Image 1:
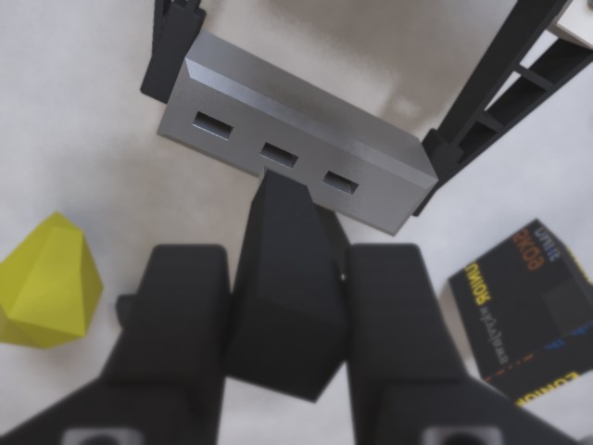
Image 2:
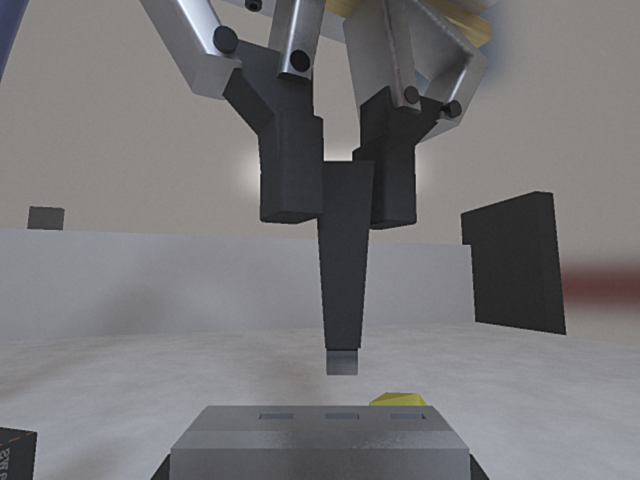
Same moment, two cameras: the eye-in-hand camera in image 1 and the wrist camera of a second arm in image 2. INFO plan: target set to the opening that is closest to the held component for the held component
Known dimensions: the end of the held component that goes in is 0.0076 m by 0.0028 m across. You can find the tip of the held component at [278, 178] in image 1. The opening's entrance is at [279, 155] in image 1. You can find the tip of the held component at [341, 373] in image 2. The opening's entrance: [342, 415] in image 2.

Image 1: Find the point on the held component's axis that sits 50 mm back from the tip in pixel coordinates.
[288, 351]
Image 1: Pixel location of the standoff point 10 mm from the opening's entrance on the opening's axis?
[278, 178]
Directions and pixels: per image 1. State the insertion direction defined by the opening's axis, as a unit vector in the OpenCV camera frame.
[-0.01, -0.57, 0.82]
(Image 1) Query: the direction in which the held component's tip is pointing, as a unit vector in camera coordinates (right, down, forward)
[-0.06, -0.49, 0.87]
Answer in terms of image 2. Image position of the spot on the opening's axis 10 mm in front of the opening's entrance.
[341, 373]
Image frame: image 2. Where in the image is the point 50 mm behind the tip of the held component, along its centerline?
[341, 168]
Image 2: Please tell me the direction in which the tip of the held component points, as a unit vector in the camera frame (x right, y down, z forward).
[0.00, 1.00, 0.02]
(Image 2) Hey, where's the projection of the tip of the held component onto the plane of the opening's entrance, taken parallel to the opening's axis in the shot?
[342, 415]
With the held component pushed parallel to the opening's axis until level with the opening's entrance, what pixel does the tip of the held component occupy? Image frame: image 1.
[279, 155]
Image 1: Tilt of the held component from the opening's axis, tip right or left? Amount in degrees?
left, 2.5 degrees
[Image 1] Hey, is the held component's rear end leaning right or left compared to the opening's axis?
right
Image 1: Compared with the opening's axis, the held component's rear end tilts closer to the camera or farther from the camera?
closer
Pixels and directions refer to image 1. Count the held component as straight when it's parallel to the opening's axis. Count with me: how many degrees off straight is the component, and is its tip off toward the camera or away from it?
5.6 degrees, away from the camera.
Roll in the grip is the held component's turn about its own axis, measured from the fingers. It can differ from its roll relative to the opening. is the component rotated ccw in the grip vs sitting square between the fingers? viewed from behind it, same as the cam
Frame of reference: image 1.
no
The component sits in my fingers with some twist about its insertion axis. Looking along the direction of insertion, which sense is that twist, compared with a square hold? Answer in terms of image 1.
Clockwise
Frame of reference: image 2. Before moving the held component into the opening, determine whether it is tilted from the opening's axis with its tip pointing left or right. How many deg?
left, 0.3 degrees
